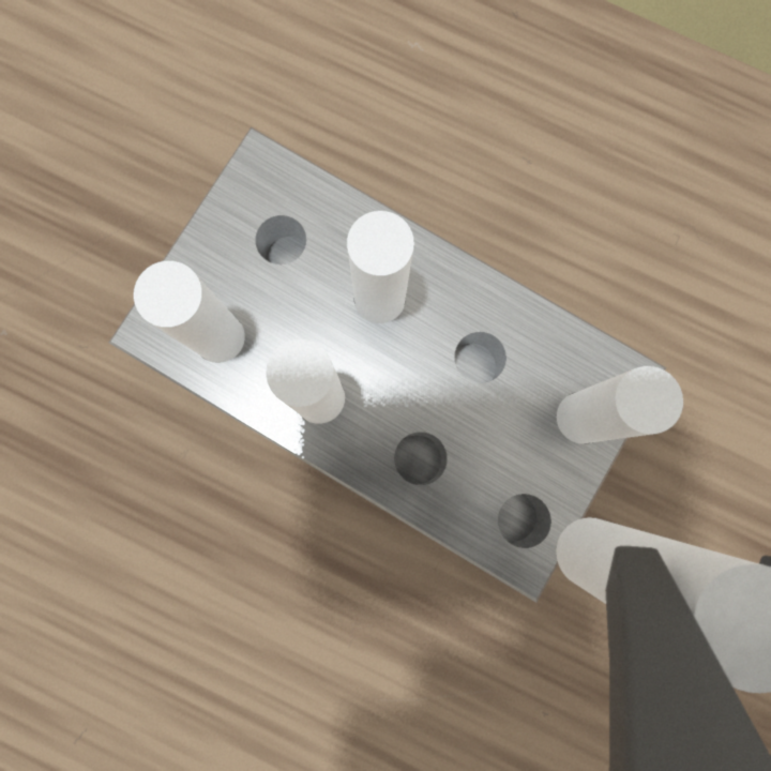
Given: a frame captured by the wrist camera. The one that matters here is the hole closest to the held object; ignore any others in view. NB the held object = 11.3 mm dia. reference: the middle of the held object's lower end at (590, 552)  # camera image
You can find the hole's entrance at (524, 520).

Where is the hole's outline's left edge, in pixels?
(497, 520)
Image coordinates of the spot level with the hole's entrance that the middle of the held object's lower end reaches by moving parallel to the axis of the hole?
(540, 533)
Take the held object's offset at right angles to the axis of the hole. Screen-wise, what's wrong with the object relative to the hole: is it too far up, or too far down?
It's too far down on the screen.
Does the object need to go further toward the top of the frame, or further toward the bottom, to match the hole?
Further toward the top
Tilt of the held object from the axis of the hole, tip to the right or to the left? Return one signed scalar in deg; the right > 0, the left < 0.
+1
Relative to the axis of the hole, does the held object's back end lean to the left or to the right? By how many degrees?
1° left
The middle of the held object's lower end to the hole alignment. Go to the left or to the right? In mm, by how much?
3.4 mm left
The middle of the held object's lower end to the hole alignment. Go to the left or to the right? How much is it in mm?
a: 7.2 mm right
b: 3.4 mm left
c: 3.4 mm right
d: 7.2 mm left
b
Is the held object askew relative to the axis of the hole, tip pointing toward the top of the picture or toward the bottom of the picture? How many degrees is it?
1° up
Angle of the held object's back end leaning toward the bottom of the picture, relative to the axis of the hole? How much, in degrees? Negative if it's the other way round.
+1
